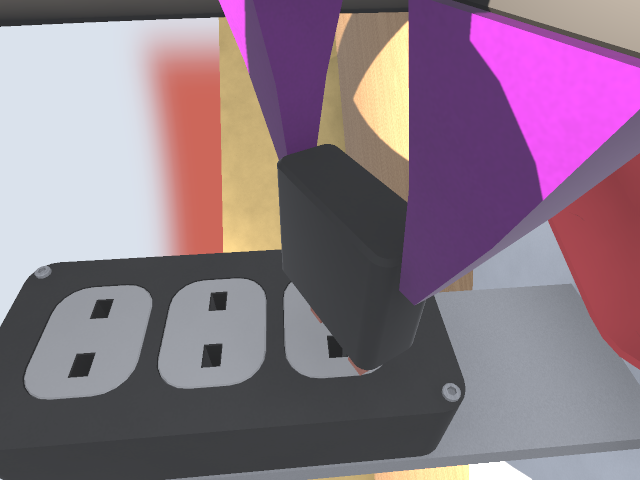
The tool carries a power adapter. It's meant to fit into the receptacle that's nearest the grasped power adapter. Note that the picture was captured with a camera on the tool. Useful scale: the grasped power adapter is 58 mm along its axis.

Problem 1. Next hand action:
Twist the power adapter 27° clockwise, as seen from its back end. Shift the power adapter 2.1 mm left and 11.6 mm to the far side. Then guide it straight in.
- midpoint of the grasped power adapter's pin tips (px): (338, 339)
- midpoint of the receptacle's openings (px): (333, 318)
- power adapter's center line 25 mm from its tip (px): (343, 288)
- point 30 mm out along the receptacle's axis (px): (336, 260)
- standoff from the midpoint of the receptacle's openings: 5.4 mm
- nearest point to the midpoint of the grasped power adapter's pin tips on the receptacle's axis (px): (334, 309)
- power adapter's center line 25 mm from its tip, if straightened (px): (342, 290)
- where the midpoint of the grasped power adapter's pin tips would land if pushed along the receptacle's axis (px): (338, 348)
